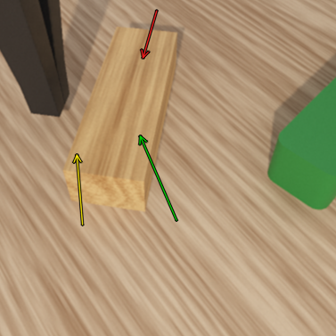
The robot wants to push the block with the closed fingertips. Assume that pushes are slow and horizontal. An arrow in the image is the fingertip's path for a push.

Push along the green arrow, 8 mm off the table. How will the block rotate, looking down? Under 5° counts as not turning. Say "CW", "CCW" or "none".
CW
